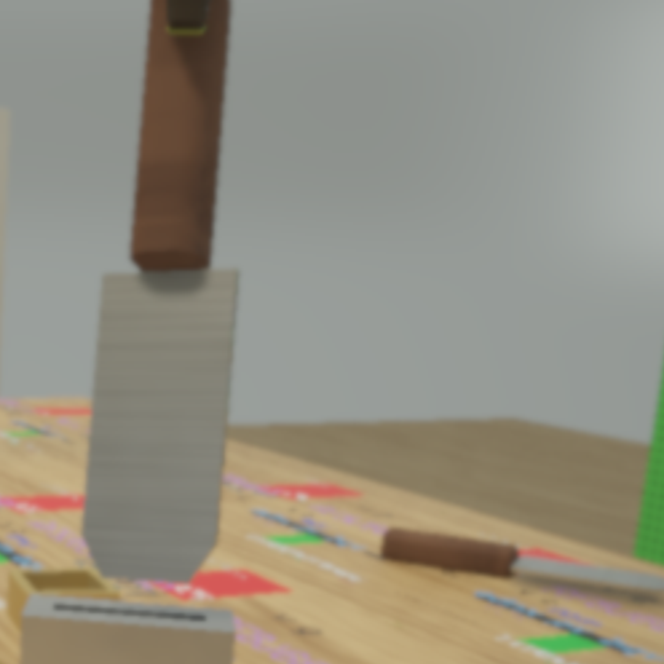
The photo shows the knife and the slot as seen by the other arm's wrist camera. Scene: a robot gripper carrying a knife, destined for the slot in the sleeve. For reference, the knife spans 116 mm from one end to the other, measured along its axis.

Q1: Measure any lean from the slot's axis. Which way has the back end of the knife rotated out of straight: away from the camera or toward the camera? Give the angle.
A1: Away from the camera, 16°
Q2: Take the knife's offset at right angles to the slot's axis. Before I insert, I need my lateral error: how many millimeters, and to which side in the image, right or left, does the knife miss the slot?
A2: 2.5 mm, right
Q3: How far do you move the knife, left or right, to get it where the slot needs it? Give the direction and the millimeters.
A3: 2.5 mm left
